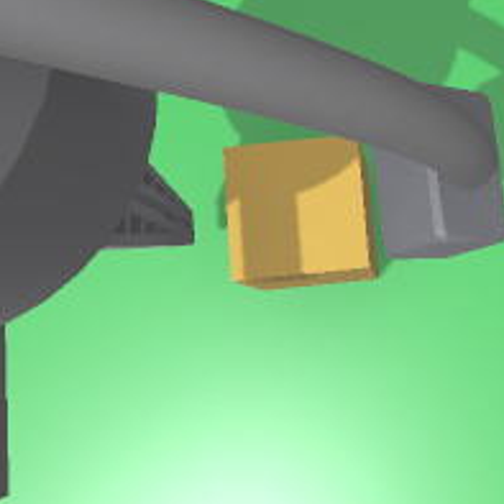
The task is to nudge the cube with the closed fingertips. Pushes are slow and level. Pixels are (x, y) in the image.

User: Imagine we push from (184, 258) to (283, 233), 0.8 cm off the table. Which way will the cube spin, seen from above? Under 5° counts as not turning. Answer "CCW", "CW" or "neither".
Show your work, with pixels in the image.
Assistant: In the image, it goes mostly right.
The center of mass is at (306, 218). Projected to the push's height, it's at (313, 224).
The push's line passes through the center of mass.
Pushing right, through the center of mass, slides it with almost no turn.
Answer: neither
